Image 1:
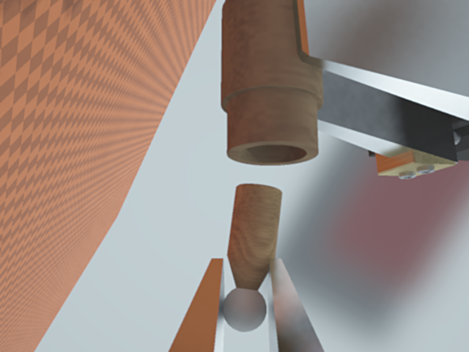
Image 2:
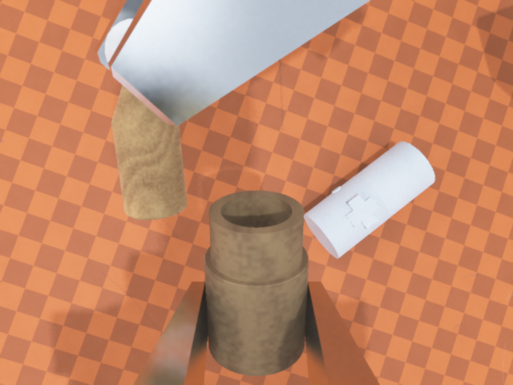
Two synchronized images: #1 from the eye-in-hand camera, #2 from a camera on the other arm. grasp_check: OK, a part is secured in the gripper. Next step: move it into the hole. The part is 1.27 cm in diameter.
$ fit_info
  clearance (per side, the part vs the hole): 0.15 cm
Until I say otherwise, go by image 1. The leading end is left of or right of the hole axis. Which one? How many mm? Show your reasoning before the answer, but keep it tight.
Leading end at [259, 188], hole at [272, 154]
Gap along the axis ≈ 3.5 mm
Pushed straight in, it lands at [259, 175]
Its miss has a component of 13.2 px left
Scale that way ≈ 4.03 px/mm
Offset = 13.2 / 4.03 = 3.3 mm
Answer: 3.3 mm left

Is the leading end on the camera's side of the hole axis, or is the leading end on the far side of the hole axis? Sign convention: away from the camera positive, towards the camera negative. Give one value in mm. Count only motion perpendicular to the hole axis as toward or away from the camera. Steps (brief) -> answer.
Image 1: leading end at [259, 188], hole at [272, 154]
Image 2: leading end at [156, 209], hole at [256, 210]
Let g be the gap along the axis, d the offset away from image 1's camera, and s the offset to the right in image 1
s ≈ -3.3 mm
In image 1 it looks 9.0 mm out along the axis: 0.96 g + 0.27 d = 9.0
In image 2 it looks -20.5 mm across the axis (right is positive): -0.9 d + 0.44 s = -20.5
Solving: g = 3.4 mm, d = 21.2 mm
Answer: 21.2
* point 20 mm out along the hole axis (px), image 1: [273, 243]
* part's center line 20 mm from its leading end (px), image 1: [250, 263]
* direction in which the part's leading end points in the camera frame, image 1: [0.13, -0.97, 0.22]
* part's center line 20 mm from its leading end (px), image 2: [144, 112]
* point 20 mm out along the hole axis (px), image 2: [256, 122]
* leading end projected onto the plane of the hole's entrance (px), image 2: [157, 224]
